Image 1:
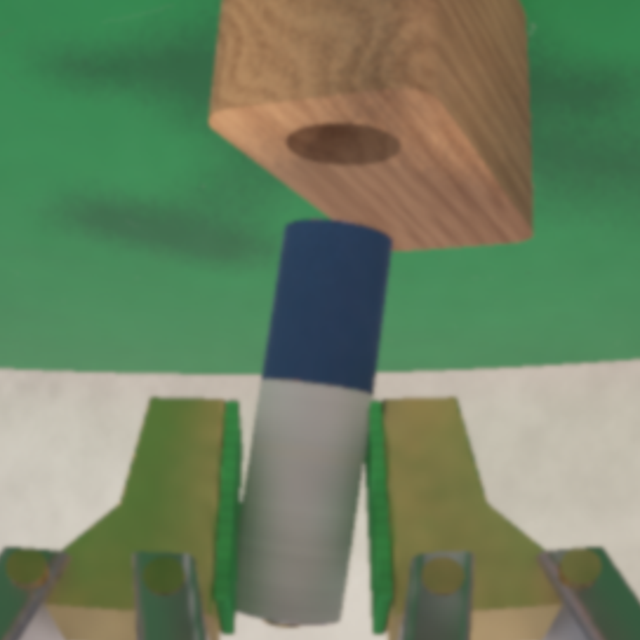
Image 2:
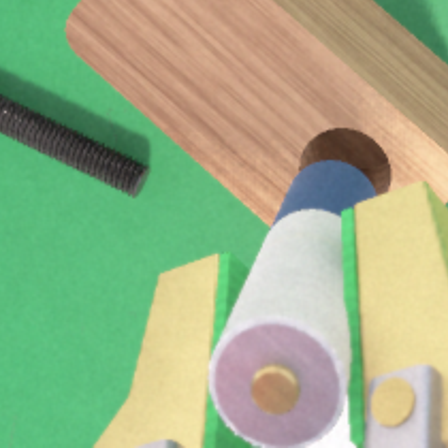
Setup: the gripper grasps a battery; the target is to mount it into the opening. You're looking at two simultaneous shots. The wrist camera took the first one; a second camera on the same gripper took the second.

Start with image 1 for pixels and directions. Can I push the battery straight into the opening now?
Not yet. Swing the battery's tail end 5 degrees to the right and 2 degrees nearer to the camera, pivoting on its tip. Then push it straight in.
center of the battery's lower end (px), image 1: (339, 232)
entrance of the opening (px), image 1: (343, 145)
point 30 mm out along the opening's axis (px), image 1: (332, 366)
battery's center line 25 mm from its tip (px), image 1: (312, 422)
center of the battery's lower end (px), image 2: (332, 204)
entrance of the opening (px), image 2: (344, 172)
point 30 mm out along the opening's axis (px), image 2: (310, 260)
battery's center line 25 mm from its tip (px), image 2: (310, 276)
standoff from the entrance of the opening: 12.3 mm
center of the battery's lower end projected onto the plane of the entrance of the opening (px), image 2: (344, 172)
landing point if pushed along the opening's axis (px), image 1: (343, 145)
